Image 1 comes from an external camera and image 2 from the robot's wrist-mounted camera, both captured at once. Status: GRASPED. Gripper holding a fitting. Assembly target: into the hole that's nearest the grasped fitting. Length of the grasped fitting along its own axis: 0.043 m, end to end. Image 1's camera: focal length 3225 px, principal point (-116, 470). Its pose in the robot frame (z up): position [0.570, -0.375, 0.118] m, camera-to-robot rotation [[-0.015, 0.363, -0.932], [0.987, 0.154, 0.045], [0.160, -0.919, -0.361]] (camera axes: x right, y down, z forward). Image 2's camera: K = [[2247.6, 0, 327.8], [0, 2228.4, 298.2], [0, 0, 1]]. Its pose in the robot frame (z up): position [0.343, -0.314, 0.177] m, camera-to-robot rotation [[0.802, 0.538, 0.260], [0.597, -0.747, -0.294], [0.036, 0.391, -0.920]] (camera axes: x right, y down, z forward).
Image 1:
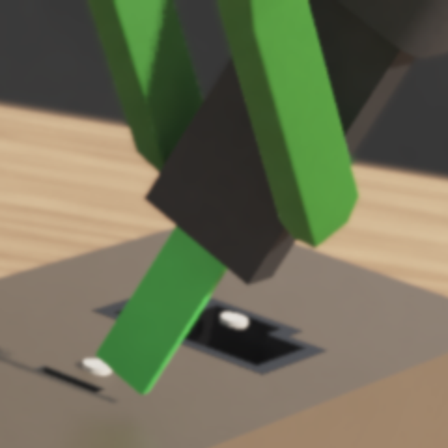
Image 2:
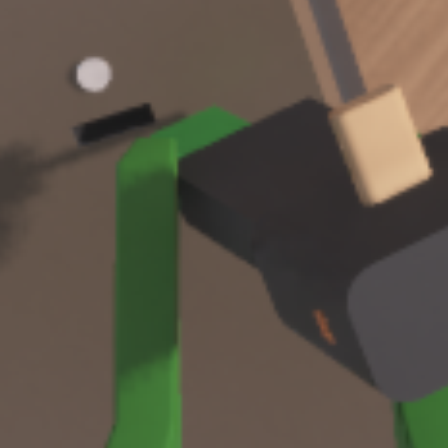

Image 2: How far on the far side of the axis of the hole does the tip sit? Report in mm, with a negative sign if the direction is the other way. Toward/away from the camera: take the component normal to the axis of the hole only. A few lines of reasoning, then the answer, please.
Image 2: tip at (183, 125), hole at (113, 124)
Image 1: tip at (120, 374), hole at (69, 378)
Let g be the gap along the axis, d the offset away from image 2's camera, and s the offset to the right in image 2
s ≈ 4.2 mm
In image 2 it looks -0.7 mm out along the axis: 0.32 g + 0.95 d - 0.04 s = -0.7
In image 1 it looks 0.9 mm out along the axis: 0.95 g - 0.18 d - 0.27 s = 0.9
Solving: g = 1.9 mm, d = -1.2 mm
Answer: -1.2
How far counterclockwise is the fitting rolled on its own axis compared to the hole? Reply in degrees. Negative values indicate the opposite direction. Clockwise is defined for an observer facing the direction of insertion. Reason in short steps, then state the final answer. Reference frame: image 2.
Across its tip, its midline runs from (151, 140) to (215, 110)
Matched to the hole, that would run from (150, 139) to (216, 111)
So it's rolled about 2° counterclockwise
Answer: 2
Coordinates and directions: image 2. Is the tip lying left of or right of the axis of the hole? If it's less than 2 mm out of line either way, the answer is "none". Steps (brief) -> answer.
Tip at (183, 125), hole at (113, 124)
Gap along the axis ≈ 1.9 mm
Pushed straight in, it lands at (184, 115)
Its miss has a component of 68.9 px right
Scale that way ≈ 16.41 px/mm
Offset = 68.9 / 16.41 = 4.2 mm
Answer: Right
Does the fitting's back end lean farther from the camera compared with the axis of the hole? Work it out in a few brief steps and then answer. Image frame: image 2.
Tip at (183, 125)
30 mm back along its center line: (369, 224)
If it were straight, that would be at (169, 322)
The difference has a component of 105.9 px closer to the camera
At about 19.07 px/mm, that's 105.9 / 19.07 = 5.6 mm
Its back end leans asin(5.6 / 30) = 11° that way, so its tip points farther from the camera
Answer: No
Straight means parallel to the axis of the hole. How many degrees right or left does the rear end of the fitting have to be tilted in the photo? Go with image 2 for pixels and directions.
18° left.
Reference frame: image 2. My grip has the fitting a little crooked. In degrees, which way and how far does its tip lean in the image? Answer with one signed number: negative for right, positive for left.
18°
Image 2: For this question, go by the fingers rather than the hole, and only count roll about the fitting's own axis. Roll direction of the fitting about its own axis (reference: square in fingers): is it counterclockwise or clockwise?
Counterclockwise
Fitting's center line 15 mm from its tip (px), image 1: (232, 199)
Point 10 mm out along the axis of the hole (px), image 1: (96, 240)
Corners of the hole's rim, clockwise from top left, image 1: (35, 368), (44, 365), (103, 388), (94, 392)
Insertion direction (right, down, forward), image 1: [-0.16, 0.92, 0.36]
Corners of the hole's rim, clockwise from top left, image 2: (72, 128), (148, 103), (155, 121), (79, 145)
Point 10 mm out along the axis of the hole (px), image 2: (104, 180)
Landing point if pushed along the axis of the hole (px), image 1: (115, 401)
